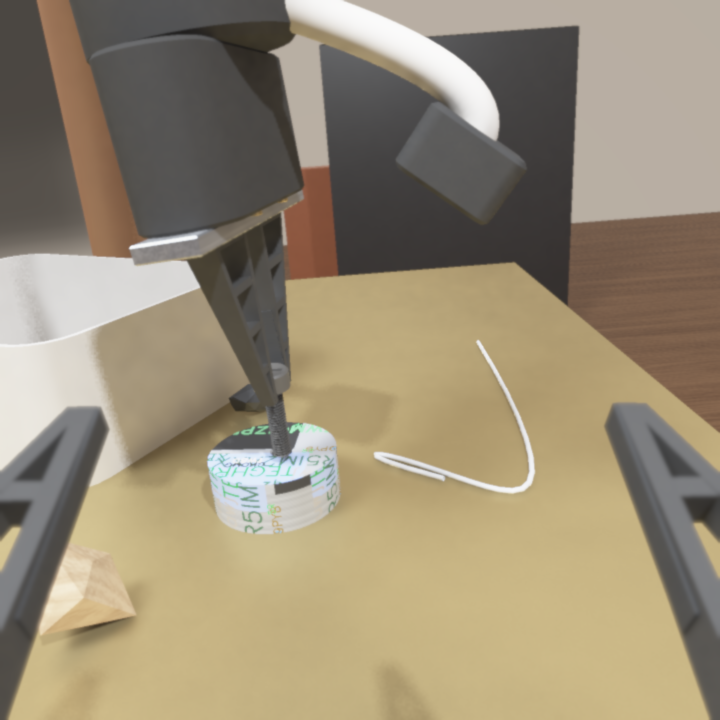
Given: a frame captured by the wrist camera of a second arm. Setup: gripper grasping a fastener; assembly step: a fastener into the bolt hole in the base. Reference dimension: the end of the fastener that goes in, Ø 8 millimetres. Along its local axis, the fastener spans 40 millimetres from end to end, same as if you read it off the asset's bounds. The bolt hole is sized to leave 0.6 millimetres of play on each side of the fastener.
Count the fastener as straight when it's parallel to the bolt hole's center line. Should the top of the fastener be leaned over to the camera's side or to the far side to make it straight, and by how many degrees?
To the far side, 3.8 degrees.

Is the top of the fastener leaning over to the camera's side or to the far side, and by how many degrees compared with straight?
To the camera's side, 3.8 degrees.

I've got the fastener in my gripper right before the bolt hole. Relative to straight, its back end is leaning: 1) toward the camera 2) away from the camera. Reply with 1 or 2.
1

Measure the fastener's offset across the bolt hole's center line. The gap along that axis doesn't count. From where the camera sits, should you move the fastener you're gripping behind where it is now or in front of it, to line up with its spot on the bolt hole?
Behind

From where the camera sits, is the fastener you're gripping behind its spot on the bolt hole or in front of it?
In front

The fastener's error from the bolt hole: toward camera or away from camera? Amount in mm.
Toward camera, 9 mm.
